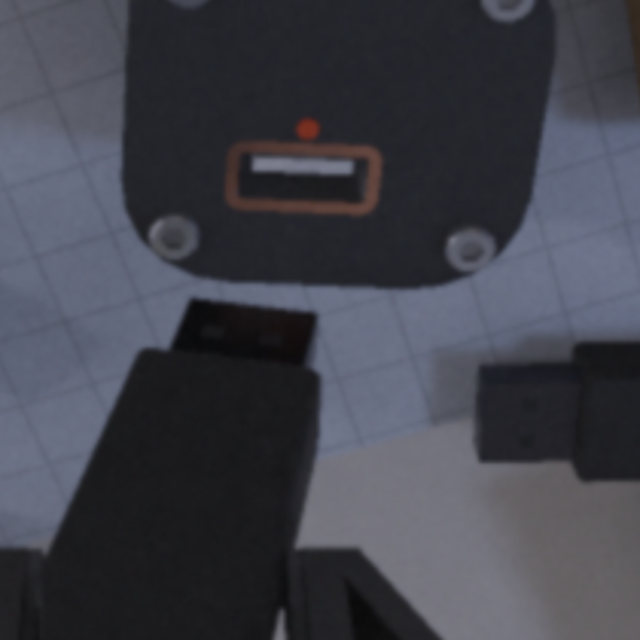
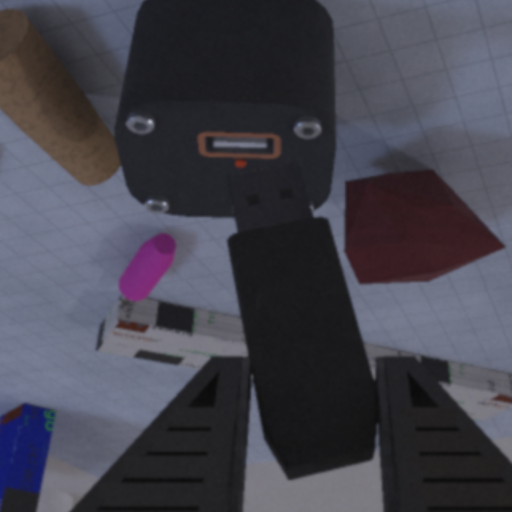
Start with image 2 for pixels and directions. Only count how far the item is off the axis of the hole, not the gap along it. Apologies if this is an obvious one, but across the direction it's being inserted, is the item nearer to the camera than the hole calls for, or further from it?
nearer
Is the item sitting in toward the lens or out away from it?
in
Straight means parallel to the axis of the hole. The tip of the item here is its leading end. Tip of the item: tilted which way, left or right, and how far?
13° to the left
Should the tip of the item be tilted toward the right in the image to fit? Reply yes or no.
yes
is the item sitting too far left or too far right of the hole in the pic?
too far right
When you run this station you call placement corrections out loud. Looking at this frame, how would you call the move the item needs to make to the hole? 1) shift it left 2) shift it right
1
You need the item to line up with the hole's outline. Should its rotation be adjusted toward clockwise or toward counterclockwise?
It should be adjusted toward clockwise.
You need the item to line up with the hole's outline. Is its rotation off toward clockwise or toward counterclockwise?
It's off toward counterclockwise.
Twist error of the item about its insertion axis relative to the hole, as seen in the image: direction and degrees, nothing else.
counterclockwise 3°
